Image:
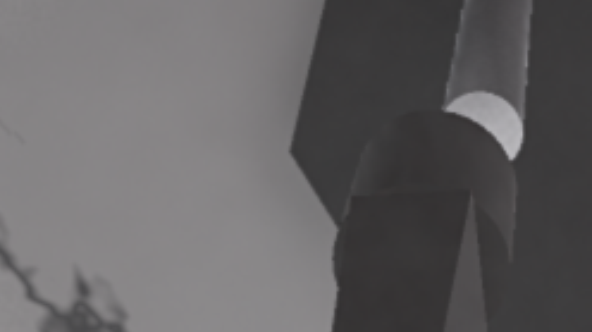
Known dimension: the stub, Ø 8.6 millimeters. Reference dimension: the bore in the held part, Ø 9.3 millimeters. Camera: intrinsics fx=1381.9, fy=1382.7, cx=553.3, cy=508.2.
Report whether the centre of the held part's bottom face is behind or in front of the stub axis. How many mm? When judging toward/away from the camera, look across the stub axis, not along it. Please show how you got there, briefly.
Leading end at (436, 186), stub at (480, 132)
Gap along the axis ≈ 19.7 mm
Pushed straight on, it lands at (451, 108)
Its miss has a component of 19.0 px toward the viewer
Scale that way ≈ 9.33 px/mm
Offset = 19.0 / 9.33 = 2.0 mm
Answer: in front, 2.0 mm
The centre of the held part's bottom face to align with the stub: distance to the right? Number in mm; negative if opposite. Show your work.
Leading end at (436, 186), stub at (480, 132)
Gap along the axis ≈ 19.7 mm
Pushed straight on, it lands at (451, 108)
Its miss has a component of 33.1 px to the left
Scale that way ≈ 9.72 px/mm
Offset = 33.1 / 9.72 = 3.4 mm
Answer: 3.4
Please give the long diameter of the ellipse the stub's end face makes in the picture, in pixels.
83 px
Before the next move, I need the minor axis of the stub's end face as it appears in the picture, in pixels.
79 px
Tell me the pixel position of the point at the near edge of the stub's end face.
(487, 92)
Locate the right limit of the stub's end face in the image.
(521, 140)
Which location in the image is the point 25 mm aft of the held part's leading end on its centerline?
(412, 318)
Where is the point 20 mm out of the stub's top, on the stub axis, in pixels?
(469, 214)
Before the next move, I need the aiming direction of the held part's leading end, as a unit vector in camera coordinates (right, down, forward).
[0.01, -0.60, 0.80]
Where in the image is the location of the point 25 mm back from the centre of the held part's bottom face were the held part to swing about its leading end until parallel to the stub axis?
(412, 318)
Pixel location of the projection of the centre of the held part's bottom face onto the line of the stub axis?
(470, 213)
